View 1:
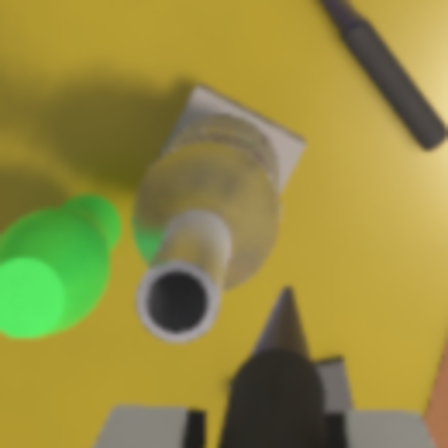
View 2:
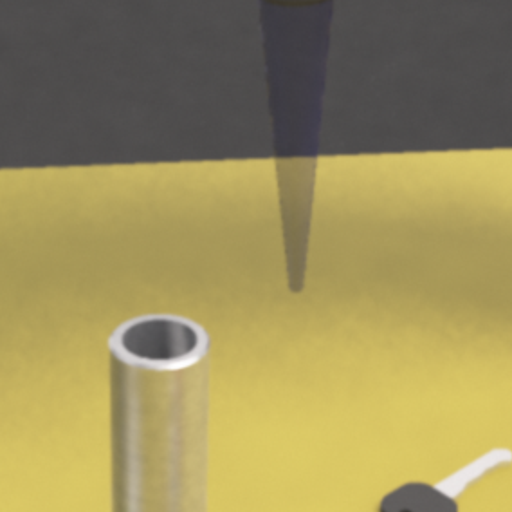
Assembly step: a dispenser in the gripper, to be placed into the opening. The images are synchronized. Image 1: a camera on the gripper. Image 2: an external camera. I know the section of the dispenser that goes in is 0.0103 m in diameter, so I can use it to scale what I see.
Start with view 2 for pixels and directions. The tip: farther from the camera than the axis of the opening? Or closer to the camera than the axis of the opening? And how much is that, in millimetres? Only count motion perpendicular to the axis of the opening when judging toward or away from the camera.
2.0 mm farther

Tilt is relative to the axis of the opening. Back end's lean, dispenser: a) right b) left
b
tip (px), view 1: (287, 291)
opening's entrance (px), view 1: (177, 302)
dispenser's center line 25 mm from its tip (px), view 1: (282, 339)
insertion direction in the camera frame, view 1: [0.00, -0.02, 1.00]
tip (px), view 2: (296, 289)
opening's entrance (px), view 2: (159, 339)
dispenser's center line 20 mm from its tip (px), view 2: (295, 164)
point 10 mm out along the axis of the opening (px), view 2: (159, 279)
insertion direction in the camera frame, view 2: [-0.02, 0.90, 0.45]
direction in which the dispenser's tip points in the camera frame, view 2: [0.02, 0.90, 0.44]
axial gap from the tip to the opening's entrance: 7.9 mm
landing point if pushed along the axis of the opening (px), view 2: (294, 335)
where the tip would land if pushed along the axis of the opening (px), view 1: (286, 279)
